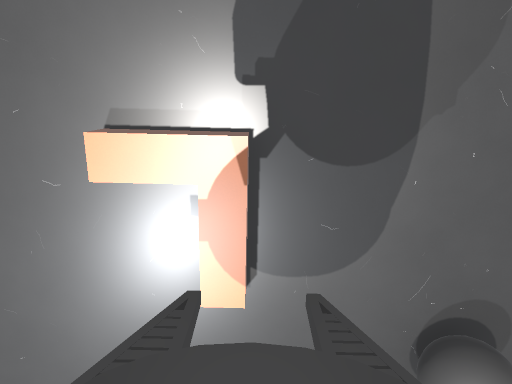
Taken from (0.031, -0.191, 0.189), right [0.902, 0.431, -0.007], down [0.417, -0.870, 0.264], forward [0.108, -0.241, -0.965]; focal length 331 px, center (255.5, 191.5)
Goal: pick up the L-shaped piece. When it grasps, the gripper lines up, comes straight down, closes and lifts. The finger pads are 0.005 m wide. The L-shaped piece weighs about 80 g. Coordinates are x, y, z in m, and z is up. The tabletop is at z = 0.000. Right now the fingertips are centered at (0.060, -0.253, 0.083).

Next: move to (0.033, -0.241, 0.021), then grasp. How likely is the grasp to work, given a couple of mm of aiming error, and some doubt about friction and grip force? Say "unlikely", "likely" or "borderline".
borderline
